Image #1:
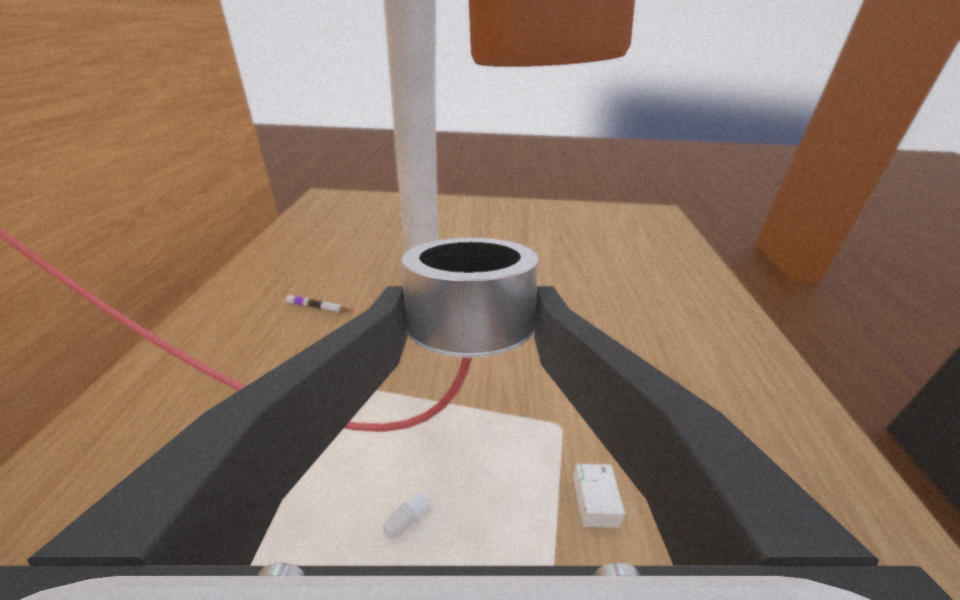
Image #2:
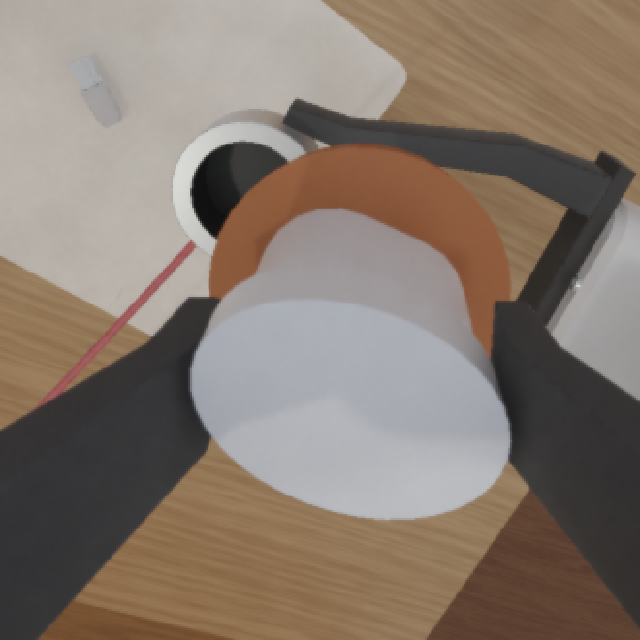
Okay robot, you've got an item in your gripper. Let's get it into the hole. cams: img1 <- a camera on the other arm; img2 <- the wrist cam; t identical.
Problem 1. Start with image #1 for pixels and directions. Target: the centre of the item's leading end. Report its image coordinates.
(548, 60)

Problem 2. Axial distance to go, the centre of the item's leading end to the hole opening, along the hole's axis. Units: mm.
50.7 mm

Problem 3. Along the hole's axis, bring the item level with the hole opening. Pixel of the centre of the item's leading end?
(535, 291)

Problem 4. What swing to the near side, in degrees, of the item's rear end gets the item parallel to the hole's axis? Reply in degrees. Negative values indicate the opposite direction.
-1

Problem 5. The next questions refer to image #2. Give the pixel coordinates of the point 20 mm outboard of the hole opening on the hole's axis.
(235, 215)

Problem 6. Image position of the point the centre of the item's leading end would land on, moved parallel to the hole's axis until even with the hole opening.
(367, 189)

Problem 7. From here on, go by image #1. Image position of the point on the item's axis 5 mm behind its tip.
(549, 30)

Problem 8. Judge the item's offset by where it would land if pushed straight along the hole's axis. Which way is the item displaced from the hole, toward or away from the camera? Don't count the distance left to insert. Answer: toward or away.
toward

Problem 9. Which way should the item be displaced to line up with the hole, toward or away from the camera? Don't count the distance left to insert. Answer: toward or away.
away

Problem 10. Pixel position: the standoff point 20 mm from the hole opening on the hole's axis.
(469, 190)

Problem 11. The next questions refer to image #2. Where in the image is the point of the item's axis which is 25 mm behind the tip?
(361, 284)

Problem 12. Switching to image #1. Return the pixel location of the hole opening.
(470, 255)

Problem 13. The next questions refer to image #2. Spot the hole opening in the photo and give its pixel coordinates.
(246, 197)

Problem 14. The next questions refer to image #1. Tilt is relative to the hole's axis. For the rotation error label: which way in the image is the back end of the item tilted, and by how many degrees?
Left, 2°

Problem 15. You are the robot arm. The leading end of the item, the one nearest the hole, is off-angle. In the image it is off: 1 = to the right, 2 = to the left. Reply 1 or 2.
1

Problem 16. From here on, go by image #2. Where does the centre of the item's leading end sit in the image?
(363, 241)

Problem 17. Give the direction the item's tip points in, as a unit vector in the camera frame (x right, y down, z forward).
[-0.03, -0.39, 0.92]

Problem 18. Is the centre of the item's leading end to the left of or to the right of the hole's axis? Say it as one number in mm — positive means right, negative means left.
34.3

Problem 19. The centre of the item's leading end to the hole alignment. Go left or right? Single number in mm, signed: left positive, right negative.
34.3

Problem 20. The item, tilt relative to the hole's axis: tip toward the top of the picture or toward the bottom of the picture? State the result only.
up

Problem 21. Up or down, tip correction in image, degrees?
Down 2°
